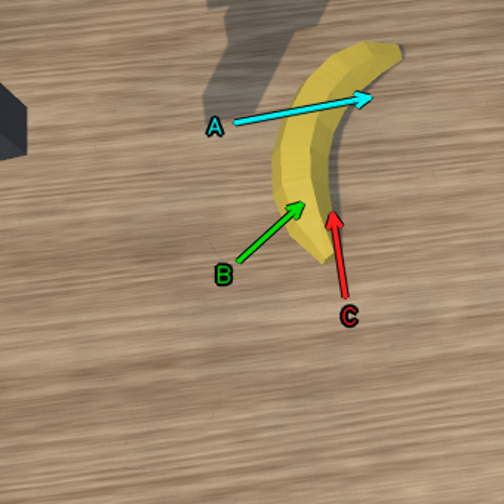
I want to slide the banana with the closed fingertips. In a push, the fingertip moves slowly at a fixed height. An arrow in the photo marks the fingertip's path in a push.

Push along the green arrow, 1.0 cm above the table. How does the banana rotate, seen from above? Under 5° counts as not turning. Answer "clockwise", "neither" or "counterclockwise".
counterclockwise
